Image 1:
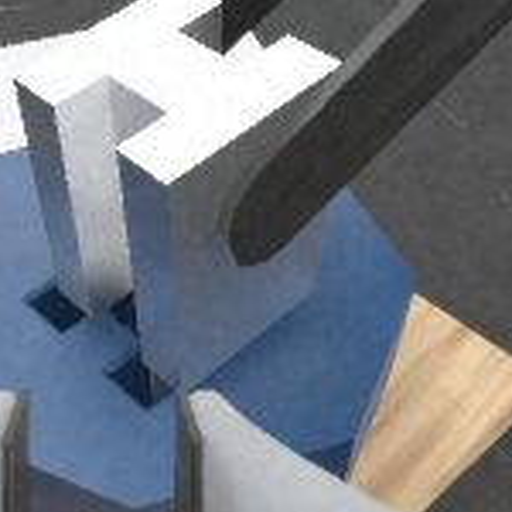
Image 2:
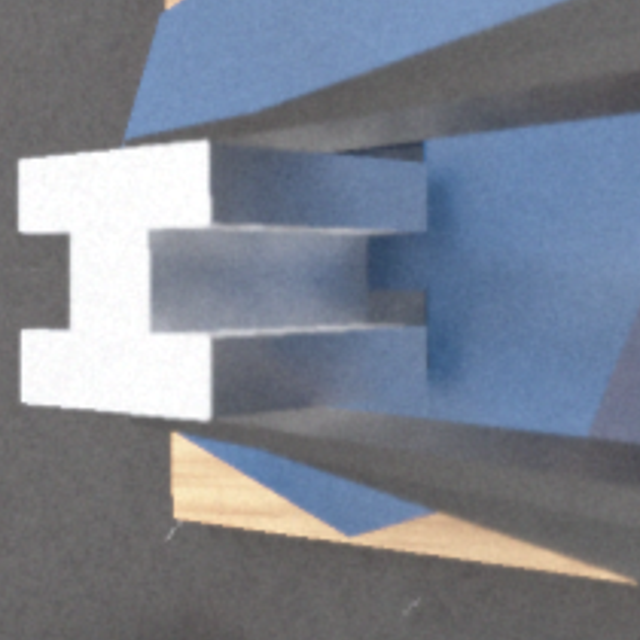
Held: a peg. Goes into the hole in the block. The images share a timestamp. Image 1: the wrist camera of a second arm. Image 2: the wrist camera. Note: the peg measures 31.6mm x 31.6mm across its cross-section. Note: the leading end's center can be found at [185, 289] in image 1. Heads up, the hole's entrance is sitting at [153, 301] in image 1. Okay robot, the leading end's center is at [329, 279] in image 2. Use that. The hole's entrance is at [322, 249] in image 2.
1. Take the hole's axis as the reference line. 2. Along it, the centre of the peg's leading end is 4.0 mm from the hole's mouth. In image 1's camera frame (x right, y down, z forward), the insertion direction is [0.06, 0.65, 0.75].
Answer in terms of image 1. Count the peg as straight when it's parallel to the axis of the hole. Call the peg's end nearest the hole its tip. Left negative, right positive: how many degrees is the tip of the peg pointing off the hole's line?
3°
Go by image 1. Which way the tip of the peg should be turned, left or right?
It should be turned to the left.
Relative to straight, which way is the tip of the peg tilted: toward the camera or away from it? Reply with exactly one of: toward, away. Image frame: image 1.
away
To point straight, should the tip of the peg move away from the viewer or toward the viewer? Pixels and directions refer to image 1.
toward
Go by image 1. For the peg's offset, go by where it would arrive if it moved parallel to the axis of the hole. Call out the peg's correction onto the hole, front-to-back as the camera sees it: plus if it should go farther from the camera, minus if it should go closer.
+0.7 mm
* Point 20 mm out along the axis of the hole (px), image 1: [150, 220]
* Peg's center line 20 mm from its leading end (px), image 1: [180, 207]
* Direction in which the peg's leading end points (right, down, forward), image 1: [0.11, 0.63, 0.77]
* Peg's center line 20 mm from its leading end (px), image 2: [242, 279]
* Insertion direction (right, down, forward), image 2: [0.69, -0.01, 0.72]
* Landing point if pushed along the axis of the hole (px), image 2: [344, 278]
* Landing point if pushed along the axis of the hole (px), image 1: [185, 304]
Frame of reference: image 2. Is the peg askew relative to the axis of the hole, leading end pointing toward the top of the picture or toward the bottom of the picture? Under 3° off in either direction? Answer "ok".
ok
